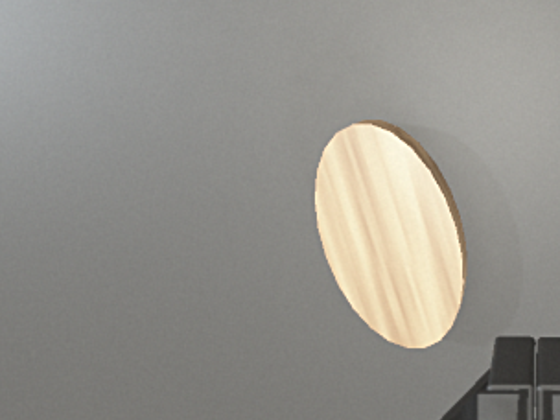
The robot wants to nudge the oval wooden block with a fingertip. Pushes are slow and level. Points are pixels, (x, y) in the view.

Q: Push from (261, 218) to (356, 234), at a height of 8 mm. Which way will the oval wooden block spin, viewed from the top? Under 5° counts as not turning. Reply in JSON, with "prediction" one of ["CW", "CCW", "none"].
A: {"prediction": "none"}

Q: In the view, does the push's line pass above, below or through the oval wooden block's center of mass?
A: Through it

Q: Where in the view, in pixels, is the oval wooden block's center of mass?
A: (394, 236)

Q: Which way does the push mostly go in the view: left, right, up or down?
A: right
